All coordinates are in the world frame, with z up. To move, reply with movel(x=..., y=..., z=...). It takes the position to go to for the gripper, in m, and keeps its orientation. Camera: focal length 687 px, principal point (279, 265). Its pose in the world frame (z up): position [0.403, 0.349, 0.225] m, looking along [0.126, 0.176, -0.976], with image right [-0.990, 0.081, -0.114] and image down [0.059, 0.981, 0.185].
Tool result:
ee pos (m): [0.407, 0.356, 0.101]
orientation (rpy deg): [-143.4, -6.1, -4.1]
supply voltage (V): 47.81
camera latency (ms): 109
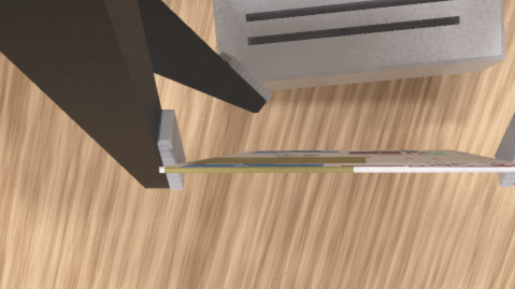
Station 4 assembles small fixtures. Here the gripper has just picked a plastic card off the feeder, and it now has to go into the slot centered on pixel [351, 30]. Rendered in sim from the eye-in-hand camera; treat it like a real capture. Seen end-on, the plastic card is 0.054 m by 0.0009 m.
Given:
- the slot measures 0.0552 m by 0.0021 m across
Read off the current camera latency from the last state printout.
109 ms
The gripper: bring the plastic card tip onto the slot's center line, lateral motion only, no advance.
movel(x=0.404, y=0.325, z=0.101)
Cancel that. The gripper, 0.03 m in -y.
movel(x=0.407, y=0.326, z=0.101)
